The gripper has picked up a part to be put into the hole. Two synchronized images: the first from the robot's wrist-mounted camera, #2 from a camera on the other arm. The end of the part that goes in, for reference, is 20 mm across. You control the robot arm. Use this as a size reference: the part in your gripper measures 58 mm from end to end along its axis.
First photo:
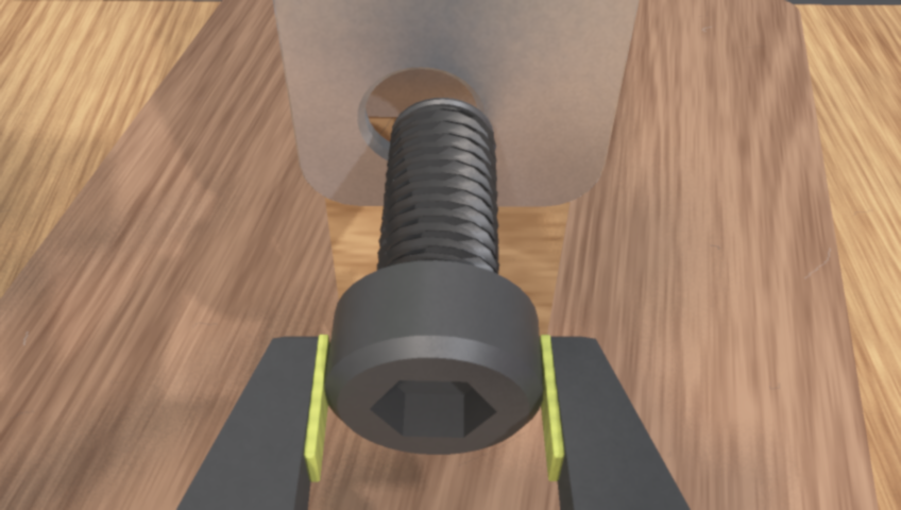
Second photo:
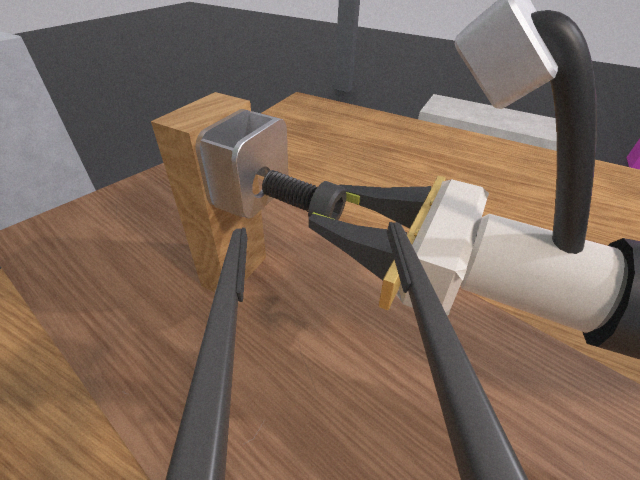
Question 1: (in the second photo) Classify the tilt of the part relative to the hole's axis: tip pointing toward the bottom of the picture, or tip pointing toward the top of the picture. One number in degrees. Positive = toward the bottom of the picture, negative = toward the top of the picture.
-2
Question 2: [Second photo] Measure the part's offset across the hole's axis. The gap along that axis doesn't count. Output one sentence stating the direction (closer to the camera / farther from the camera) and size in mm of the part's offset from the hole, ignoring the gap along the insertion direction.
The part is 3.7 mm farther from the camera.
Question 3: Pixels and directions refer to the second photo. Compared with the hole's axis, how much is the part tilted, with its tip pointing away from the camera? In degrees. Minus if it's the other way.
0
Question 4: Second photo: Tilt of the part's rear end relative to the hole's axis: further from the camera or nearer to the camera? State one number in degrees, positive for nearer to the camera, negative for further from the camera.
0
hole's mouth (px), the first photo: (421, 121)
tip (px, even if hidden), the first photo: (442, 136)
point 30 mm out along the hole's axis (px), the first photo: (419, 236)
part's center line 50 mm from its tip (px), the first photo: (434, 363)
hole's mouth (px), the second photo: (262, 182)
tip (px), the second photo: (269, 182)
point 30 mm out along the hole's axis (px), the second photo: (297, 194)
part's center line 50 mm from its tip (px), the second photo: (327, 205)
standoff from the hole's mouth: 3.4 mm
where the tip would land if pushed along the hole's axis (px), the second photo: (265, 180)
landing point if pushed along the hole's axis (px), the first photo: (442, 125)
